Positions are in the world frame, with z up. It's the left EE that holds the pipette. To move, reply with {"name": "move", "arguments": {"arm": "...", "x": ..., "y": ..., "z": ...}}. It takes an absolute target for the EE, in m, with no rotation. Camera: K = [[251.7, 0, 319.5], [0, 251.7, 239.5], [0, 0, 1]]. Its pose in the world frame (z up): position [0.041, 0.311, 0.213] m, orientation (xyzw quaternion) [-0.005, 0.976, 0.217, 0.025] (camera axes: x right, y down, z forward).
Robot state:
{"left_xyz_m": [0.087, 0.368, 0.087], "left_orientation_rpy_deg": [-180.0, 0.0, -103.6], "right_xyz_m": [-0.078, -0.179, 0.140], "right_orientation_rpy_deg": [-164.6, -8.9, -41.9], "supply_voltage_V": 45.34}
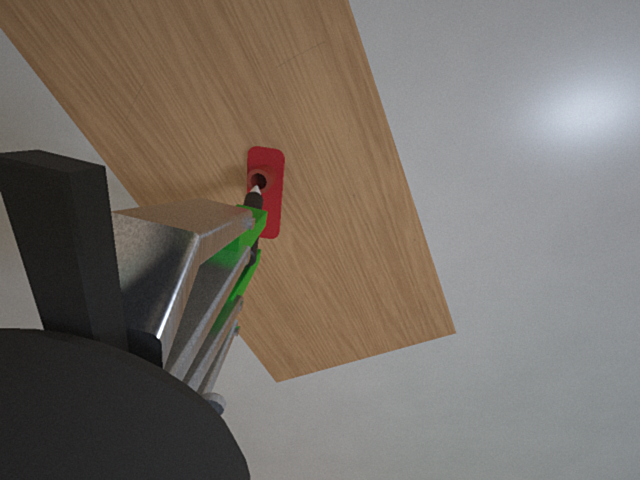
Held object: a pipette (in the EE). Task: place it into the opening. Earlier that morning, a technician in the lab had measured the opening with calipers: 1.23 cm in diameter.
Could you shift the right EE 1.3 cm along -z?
{"name": "move", "arguments": {"arm": "right", "x": -0.078, "y": -0.179, "z": 0.127}}

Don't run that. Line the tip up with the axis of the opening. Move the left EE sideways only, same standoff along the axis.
{"name": "move", "arguments": {"arm": "left", "x": 0.085, "y": 0.364, "z": 0.087}}
